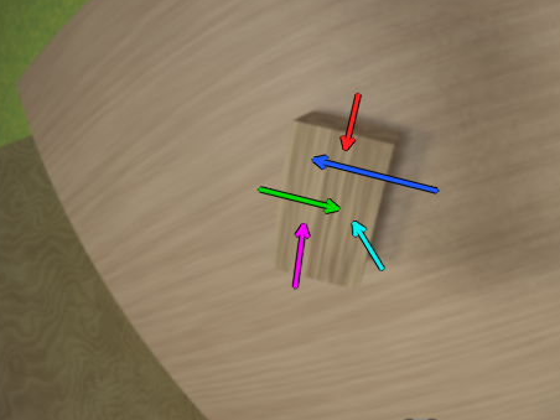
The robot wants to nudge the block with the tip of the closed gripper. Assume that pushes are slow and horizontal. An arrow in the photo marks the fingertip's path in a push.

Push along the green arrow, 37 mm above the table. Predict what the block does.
It slides along with almost no turn.
